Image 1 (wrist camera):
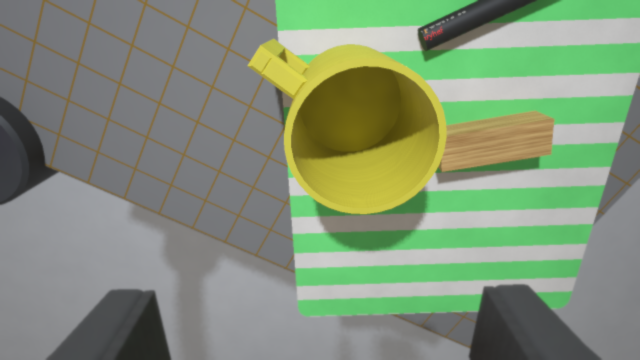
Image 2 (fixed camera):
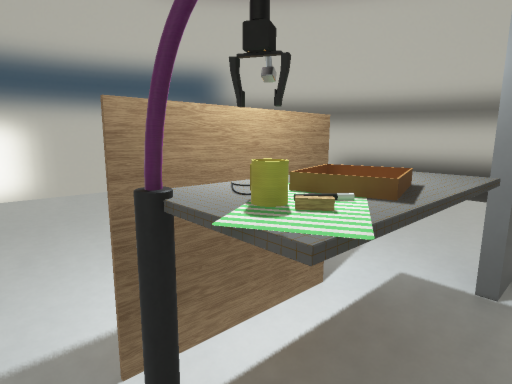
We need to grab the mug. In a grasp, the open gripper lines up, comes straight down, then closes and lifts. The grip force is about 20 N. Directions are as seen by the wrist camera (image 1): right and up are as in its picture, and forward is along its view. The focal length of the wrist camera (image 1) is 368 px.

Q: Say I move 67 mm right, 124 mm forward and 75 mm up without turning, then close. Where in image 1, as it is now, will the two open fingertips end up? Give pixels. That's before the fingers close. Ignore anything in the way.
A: (374, 105) and (500, 104)

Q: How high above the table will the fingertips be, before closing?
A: 64 mm

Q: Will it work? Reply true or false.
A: true

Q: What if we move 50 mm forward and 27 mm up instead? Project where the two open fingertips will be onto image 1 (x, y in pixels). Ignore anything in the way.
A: (222, 196) and (417, 194)

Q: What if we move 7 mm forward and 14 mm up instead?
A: (176, 259) and (462, 256)
